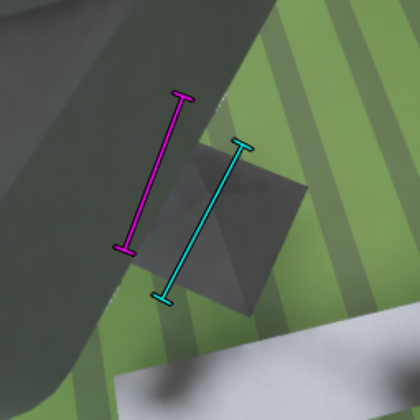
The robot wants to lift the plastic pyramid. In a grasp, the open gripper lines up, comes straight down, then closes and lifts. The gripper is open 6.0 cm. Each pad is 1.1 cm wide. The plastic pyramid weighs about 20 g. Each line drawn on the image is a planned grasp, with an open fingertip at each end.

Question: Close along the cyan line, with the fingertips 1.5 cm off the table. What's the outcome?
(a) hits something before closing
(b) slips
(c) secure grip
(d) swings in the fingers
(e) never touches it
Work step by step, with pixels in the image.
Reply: Open fingertips: (162, 299) and (242, 144)
Way in: clear.
The fingers overlap it by 0.8 cm from their tips.
They meet a corner or a slope.
That's too steep for friction to hold.
Answer: b
